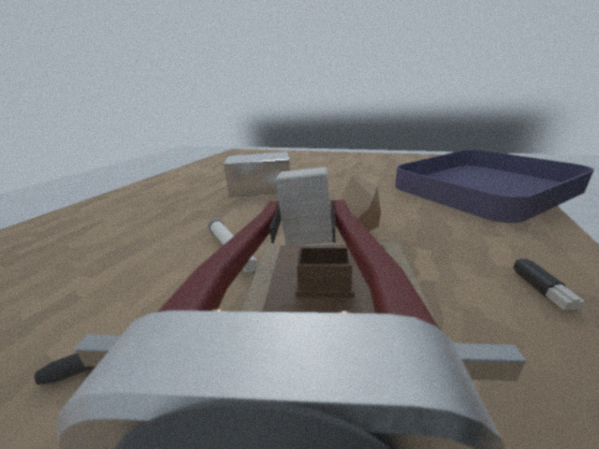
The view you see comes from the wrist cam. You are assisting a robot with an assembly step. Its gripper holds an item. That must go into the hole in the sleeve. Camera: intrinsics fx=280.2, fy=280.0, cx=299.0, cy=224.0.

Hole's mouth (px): (324, 255)
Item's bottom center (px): (310, 238)
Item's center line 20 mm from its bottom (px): (306, 211)
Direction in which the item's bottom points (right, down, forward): [0.13, 0.92, 0.37]
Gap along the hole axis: 11.0 mm
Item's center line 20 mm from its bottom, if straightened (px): (309, 211)
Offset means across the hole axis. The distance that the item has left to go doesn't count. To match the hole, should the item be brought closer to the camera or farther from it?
Closer
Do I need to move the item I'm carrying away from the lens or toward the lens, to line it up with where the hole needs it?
I need to move it toward the lens.
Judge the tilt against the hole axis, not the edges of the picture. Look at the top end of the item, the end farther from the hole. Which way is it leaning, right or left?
Left
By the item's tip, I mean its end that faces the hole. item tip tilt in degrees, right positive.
4.5
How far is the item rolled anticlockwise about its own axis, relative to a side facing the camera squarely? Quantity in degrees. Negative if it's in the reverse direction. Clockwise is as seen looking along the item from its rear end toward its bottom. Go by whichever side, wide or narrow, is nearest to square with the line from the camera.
-5.7
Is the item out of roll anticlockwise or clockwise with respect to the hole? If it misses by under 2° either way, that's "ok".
ok
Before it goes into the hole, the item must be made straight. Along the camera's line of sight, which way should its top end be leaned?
Toward the camera
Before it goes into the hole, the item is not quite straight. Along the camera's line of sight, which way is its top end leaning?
Away from the camera
